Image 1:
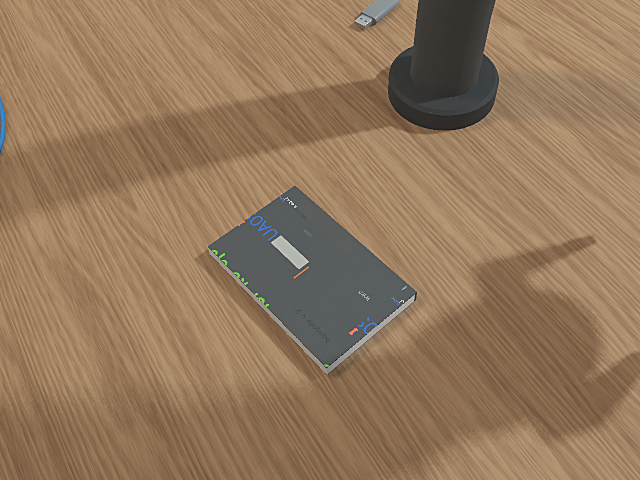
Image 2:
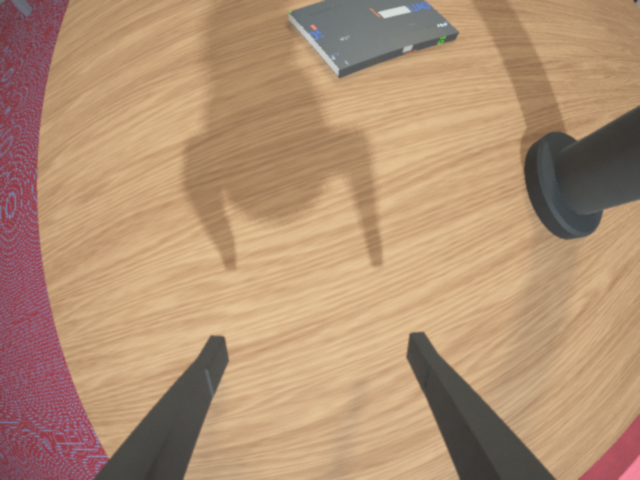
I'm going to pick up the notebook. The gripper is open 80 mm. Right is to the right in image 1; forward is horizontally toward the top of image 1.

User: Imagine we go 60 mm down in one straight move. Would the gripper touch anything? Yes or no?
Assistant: Yes
